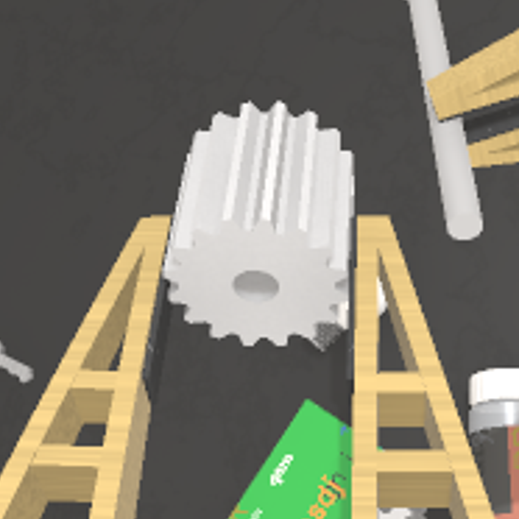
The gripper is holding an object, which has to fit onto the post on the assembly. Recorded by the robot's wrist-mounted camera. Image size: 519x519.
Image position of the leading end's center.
[270, 168]
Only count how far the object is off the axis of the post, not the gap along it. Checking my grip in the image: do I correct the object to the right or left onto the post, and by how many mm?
Right, 25.6 mm
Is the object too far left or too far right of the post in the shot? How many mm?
Left, 25.6 mm
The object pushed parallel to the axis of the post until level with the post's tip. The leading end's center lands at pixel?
[270, 163]
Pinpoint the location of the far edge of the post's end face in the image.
[465, 240]
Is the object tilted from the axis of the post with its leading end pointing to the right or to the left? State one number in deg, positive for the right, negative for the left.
+4
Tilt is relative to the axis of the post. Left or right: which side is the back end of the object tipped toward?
Left
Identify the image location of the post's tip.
[465, 226]
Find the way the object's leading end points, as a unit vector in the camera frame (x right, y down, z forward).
[0.00, -0.68, 0.74]
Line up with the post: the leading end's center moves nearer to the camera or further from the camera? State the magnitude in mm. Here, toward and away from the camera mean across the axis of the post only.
14.5 mm further
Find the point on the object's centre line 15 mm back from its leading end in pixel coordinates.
[260, 249]
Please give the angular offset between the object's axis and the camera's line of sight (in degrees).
41
